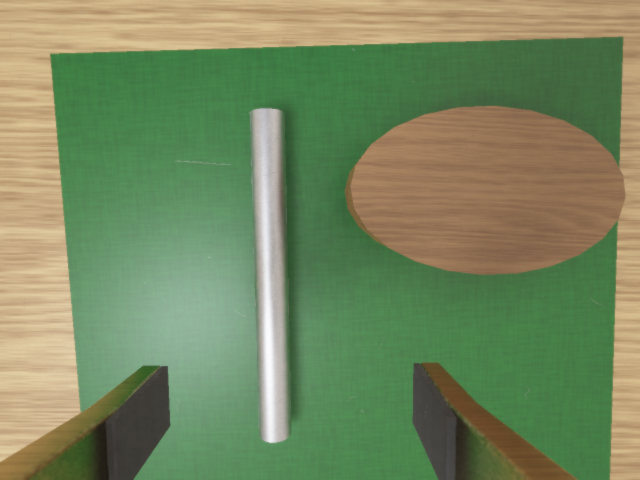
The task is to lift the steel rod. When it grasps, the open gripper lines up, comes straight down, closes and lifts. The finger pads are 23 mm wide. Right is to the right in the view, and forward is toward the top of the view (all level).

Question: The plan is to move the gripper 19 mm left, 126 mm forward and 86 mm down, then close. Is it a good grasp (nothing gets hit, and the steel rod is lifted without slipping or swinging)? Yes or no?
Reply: No

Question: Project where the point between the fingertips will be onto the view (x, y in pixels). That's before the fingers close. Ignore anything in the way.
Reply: (267, 108)

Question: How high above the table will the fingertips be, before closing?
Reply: 5 mm

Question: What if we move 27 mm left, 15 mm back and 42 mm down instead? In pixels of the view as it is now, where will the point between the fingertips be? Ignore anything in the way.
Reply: (241, 382)

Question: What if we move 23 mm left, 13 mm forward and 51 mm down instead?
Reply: (251, 318)

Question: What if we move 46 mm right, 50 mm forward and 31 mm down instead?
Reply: (399, 249)

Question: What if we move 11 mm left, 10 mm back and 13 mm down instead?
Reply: (265, 401)

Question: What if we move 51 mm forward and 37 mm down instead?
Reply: (296, 245)

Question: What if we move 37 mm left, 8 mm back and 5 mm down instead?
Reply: (194, 407)

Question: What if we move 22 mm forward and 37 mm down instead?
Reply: (296, 308)

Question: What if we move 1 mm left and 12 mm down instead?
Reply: (290, 379)
